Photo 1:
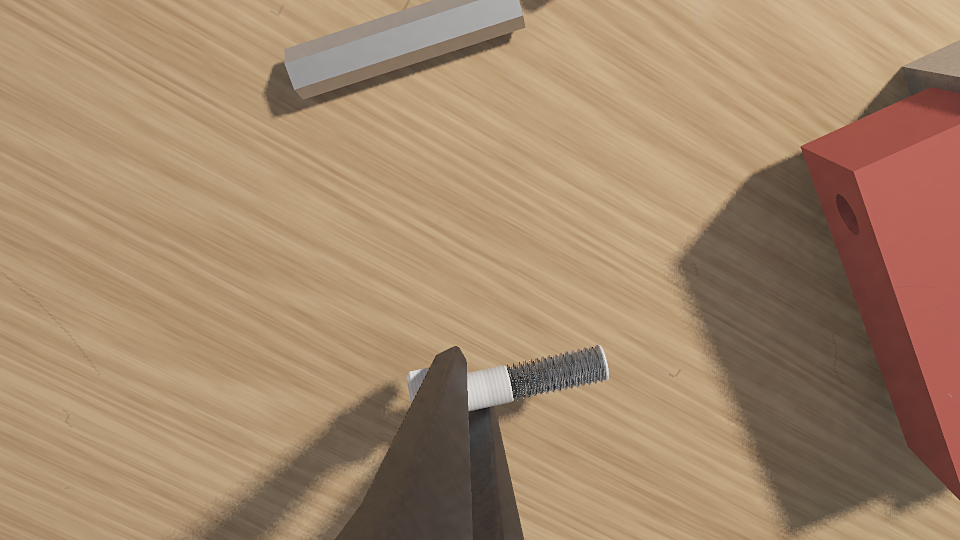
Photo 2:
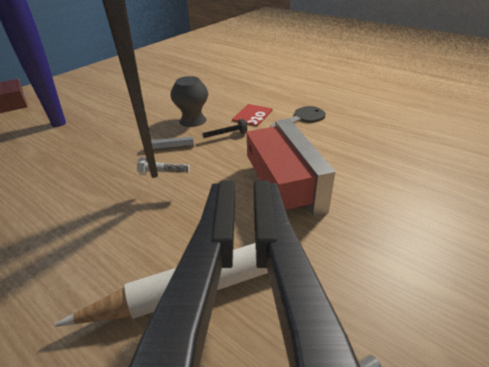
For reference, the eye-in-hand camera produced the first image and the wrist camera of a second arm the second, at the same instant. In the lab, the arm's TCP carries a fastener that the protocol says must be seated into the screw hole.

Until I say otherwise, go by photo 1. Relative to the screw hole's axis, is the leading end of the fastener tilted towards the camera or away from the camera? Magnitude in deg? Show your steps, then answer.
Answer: If it were straight, the fastener would be seen about 92° from end-on
It's seen about 79° from end-on
Its rear end leans 92 - 79 = 13° towards the camera, so its leading end points away from the camera
=> 13° away

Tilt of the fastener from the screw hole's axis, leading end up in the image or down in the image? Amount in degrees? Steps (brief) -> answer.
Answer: Leading end at (603, 362)
20 mm back along its center line: (478, 389)
If it were straight, that would be at (487, 412)
The difference has a component of 24.9 px up in the image
At about 6.45 px/mm, that's 24.9 / 6.45 = 3.9 mm
Its rear end leans asin(3.9 / 20) = 11° that way, so its leading end points down in the image
=> 11° down

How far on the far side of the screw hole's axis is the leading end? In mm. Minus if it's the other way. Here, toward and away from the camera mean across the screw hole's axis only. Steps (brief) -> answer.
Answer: Photo 1: leading end at (603, 362), screw hole at (847, 214)
Photo 2: leading end at (189, 168), screw hole at (250, 149)
Let g be the gap along the axis, d the offset away from photo 1's camera, and s the offset downward in photo 1
s ≈ 5.7 mm
In photo 1 it looks 40.9 mm out along the axis: 0.96 g + 0.27 d - 0.01 s = 40.9
In photo 2 it looks 4.6 mm across the axis (down is positive): 0.99 d + 0.16 s = 4.6
Solving: g = 41.6 mm, d = 3.7 mm
=> +3.7

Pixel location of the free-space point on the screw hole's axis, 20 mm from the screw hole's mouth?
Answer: (719, 270)

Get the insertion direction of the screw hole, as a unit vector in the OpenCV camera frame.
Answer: [0.90, -0.41, -0.12]

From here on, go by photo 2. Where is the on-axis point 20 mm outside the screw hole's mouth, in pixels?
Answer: (220, 155)

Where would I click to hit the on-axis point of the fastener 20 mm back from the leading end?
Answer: (155, 167)

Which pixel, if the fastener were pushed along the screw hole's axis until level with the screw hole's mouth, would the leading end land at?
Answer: (253, 156)

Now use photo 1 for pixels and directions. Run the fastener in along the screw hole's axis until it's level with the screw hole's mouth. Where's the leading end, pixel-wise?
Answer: (858, 252)
